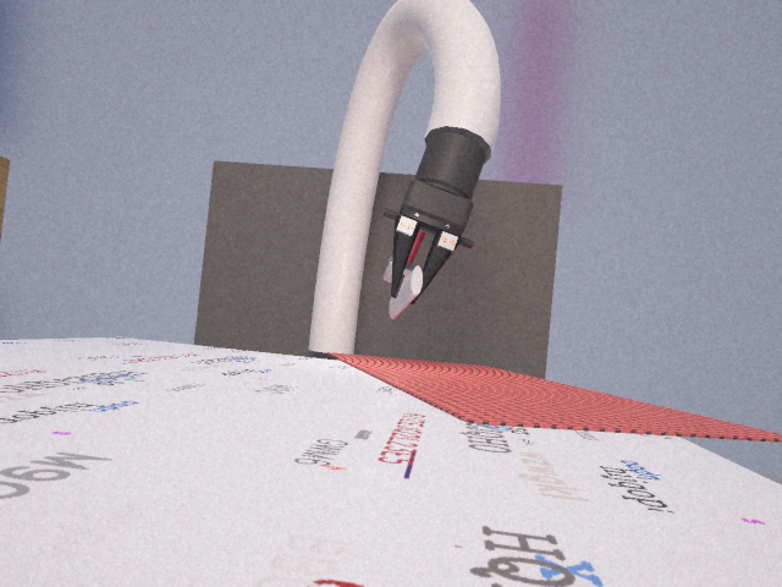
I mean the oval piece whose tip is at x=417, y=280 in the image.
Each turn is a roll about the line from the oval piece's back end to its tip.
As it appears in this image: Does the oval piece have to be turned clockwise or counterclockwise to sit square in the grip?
Clockwise
